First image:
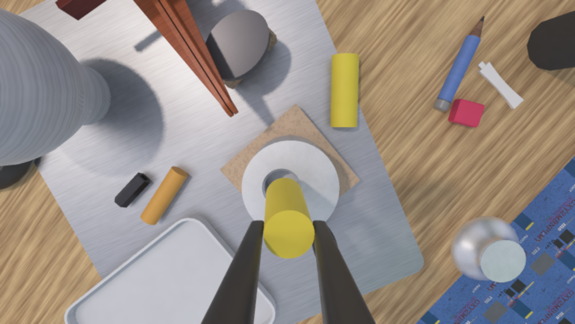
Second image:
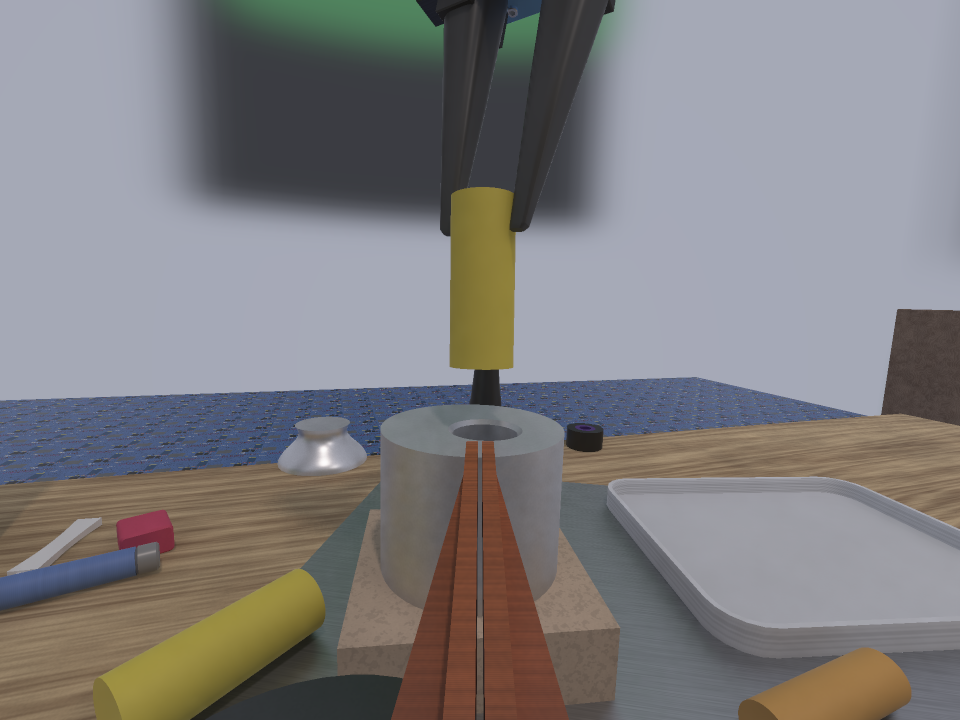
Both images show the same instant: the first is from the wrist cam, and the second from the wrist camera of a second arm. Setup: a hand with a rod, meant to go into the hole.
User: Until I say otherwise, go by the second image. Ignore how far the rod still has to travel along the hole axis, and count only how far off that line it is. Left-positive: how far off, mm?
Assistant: 2.2 mm
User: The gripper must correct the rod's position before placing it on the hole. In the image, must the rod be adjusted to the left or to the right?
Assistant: To the right
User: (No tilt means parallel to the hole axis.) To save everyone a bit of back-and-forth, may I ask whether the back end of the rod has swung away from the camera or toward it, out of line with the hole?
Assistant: Away
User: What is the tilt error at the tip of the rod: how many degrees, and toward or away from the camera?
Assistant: 3.6° toward the camera
